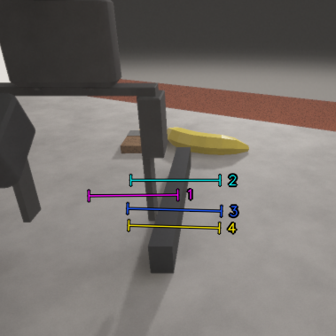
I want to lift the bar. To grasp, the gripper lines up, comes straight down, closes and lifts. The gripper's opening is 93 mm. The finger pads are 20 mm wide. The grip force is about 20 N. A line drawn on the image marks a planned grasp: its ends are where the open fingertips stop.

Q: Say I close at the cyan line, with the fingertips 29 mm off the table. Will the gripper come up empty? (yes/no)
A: yes
